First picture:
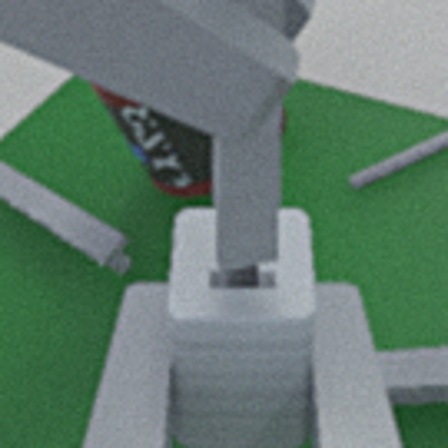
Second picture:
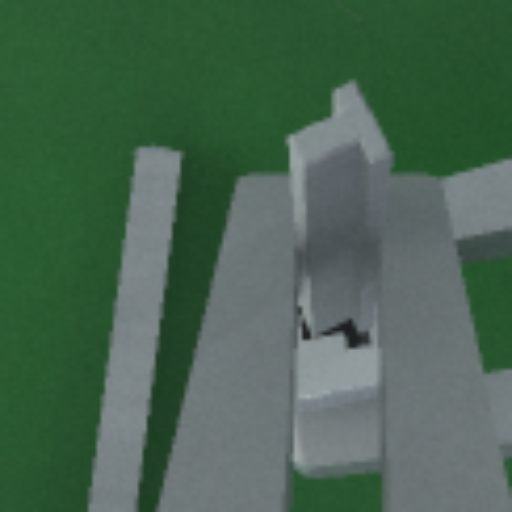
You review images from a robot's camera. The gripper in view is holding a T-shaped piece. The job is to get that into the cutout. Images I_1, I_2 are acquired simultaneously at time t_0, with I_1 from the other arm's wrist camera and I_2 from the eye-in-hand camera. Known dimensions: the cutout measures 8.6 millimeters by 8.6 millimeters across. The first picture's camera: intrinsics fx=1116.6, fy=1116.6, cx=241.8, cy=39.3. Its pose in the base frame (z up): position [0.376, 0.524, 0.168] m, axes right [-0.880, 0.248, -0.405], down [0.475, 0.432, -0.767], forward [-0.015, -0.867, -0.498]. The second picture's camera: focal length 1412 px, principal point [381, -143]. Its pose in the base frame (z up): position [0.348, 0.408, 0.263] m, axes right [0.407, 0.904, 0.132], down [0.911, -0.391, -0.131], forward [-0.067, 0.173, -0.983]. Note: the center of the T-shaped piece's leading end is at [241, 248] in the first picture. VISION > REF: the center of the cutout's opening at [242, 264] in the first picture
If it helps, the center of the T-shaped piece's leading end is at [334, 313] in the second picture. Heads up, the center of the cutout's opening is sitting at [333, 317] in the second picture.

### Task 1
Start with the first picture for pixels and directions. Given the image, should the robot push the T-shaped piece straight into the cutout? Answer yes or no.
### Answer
No. Roll the T-shaped piece 16° clockwise, as seen from its back end. Then guide it straight in.
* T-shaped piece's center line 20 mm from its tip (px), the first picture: [241, 121]
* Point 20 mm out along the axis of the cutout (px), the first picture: [242, 139]
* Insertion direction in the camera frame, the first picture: [0.00, 0.86, 0.52]
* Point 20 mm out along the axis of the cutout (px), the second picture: [333, 277]
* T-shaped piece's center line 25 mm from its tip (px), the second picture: [334, 261]
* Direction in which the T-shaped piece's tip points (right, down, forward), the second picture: [-0.03, 0.51, 0.86]
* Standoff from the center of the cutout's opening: 3 mm
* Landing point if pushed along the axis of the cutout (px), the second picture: [334, 318]
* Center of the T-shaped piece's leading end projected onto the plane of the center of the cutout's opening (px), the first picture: [241, 265]
